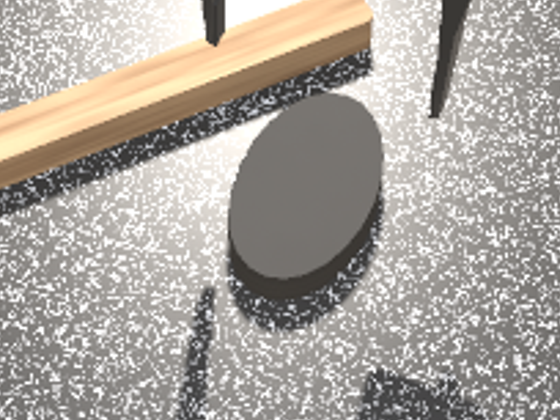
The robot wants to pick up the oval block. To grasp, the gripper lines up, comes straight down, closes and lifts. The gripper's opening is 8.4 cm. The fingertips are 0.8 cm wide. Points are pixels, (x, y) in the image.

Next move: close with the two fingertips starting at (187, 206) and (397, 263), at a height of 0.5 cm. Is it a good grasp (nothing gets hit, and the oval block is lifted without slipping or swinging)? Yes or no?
Yes
